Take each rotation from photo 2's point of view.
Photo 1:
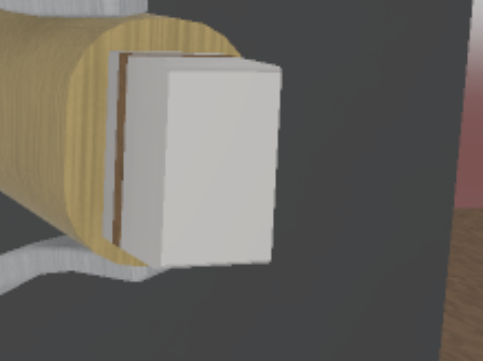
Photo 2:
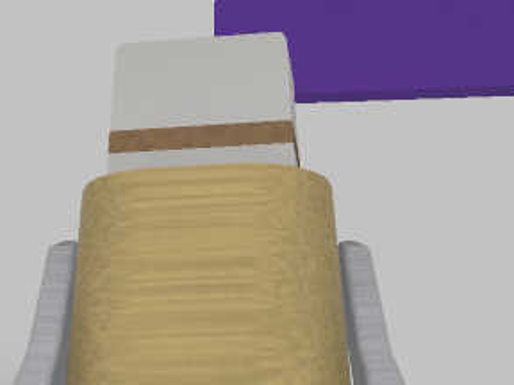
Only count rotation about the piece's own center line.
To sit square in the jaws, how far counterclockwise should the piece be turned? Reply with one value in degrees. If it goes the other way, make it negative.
-9
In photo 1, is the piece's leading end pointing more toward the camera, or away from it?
toward
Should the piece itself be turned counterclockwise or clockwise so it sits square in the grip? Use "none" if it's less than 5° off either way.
clockwise
